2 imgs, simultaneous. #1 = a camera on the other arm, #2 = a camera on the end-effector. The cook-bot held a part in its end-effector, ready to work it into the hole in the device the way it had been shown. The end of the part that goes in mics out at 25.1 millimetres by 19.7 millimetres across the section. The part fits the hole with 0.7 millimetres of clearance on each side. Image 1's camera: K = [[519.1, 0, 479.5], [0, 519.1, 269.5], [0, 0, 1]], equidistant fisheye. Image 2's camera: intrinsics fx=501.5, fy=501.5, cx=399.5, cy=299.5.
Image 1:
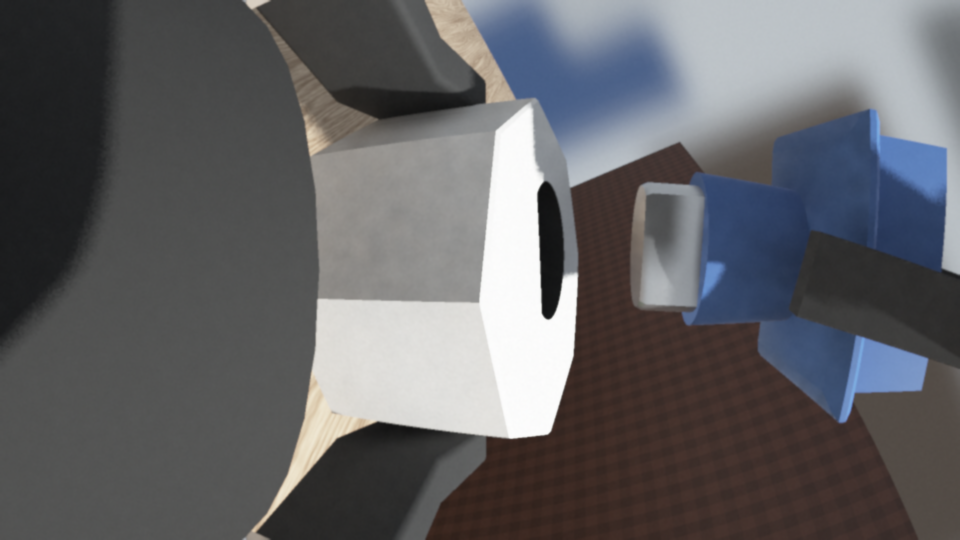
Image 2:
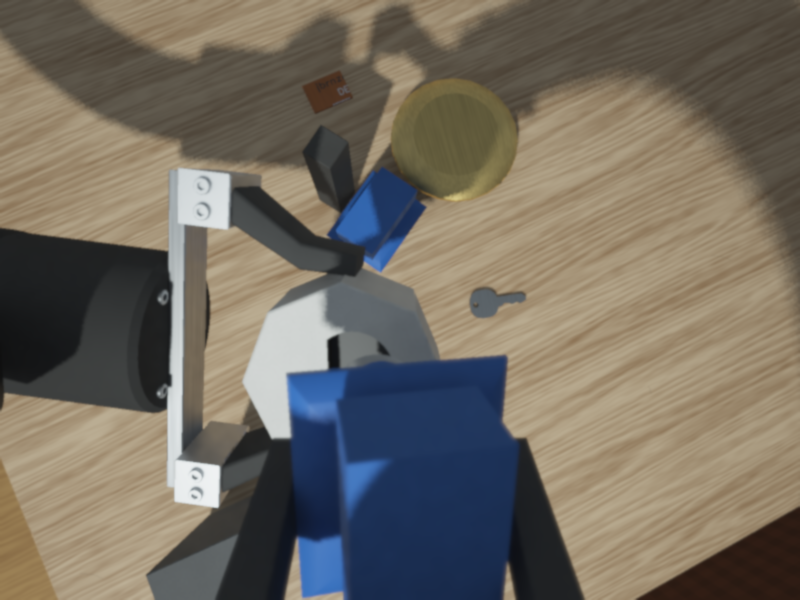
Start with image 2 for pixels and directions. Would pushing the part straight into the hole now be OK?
No. Swing the part's back end 12° left and 3° closer to the camera, pivoting on its tip. Shift the part 7.2 mm left and 1.5 mm farther from the camera. Then push it straight in.
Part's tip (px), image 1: (638,245)
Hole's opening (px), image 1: (549,250)
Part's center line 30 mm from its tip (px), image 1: (777,254)
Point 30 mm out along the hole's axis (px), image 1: (708,248)
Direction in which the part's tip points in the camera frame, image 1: [-0.99, -0.05, 0.16]
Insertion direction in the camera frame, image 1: [-0.93, 0.01, 0.37]
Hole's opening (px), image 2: (352,371)
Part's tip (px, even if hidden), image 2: (372,392)
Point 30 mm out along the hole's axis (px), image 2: (341,415)
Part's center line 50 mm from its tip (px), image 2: (411,518)
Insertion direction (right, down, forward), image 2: [0.00, -0.24, 0.97]
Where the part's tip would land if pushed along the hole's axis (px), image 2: (375,371)
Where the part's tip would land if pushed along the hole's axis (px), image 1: (558,247)
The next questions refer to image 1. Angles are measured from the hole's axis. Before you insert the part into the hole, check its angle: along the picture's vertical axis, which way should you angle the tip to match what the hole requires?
Down
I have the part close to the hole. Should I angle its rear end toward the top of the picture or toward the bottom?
Top
